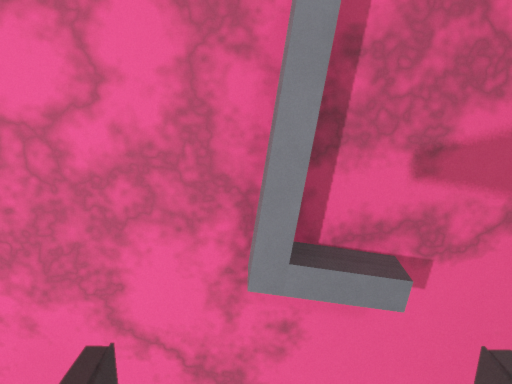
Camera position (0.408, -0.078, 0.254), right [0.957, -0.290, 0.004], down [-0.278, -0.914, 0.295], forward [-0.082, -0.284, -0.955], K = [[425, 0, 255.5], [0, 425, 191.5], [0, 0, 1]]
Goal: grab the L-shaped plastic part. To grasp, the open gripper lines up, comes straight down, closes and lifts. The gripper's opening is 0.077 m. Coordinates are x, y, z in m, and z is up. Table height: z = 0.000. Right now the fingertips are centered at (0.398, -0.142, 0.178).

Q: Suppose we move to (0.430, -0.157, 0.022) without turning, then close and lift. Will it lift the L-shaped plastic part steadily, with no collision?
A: No

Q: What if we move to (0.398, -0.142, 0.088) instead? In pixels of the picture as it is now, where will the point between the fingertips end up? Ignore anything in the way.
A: (276, 221)

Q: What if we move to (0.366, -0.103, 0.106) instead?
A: (163, 167)

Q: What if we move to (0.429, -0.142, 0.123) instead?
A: (372, 233)
